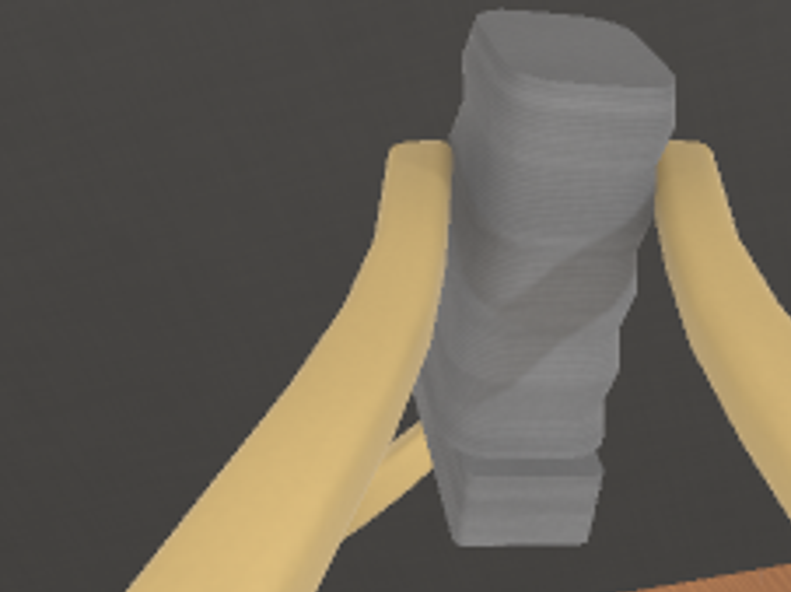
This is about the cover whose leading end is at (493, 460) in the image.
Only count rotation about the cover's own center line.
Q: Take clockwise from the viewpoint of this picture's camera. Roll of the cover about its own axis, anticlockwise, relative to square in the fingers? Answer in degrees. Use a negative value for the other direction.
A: 13
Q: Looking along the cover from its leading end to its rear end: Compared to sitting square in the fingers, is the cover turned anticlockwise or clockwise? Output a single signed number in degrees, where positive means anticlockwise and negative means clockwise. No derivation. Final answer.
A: -13
